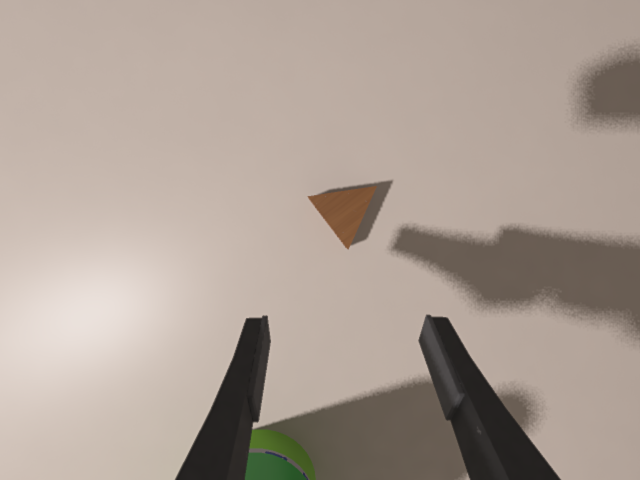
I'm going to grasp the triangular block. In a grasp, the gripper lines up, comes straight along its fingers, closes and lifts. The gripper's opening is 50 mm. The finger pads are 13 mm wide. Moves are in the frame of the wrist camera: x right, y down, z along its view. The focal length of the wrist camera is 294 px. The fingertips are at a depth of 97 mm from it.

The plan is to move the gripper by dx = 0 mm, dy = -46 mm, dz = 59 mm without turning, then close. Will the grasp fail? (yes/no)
yes
